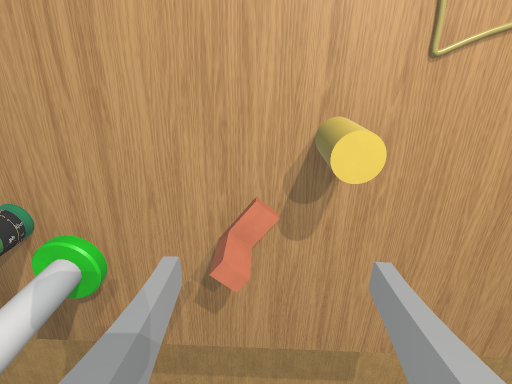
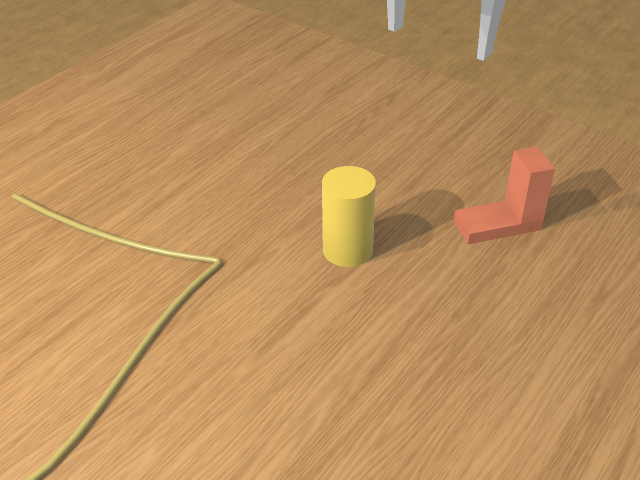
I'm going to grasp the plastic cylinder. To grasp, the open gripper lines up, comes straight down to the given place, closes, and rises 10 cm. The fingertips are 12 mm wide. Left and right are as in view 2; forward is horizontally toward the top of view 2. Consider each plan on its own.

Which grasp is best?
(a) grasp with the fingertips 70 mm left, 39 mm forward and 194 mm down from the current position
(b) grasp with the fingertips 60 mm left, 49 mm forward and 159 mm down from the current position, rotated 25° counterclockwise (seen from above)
(a)

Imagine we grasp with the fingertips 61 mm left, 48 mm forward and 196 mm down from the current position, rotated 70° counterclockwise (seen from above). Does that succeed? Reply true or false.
true

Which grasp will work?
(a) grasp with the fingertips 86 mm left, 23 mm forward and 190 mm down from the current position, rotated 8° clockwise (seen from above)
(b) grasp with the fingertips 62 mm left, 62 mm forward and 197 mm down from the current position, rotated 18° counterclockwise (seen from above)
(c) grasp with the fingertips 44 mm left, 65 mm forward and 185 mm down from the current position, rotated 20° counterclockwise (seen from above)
(b)

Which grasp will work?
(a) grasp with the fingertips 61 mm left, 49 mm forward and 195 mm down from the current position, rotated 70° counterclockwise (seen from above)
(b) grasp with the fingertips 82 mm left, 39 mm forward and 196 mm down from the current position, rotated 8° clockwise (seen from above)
(a)

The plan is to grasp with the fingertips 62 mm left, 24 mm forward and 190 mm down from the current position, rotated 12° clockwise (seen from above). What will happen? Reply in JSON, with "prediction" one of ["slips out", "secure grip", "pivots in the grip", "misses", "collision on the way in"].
{"prediction": "collision on the way in"}

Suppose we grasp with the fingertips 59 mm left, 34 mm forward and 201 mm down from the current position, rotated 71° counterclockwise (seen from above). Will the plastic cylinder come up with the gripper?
Yes

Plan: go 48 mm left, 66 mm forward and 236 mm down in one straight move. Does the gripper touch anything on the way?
Yes.

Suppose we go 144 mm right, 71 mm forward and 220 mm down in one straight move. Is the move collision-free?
No

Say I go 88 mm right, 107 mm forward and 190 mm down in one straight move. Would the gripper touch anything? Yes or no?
Yes

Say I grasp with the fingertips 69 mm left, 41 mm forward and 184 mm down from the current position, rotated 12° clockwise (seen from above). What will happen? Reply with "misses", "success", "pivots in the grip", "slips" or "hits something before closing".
success
